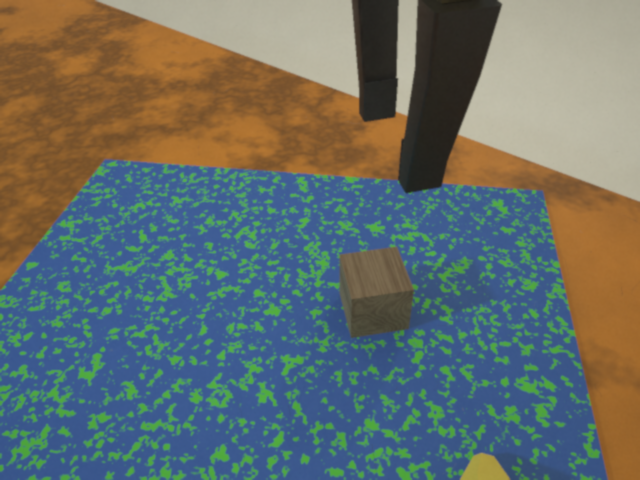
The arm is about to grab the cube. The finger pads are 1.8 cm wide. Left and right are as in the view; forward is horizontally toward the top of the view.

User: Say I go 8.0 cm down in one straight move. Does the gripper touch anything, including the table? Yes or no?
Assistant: Yes
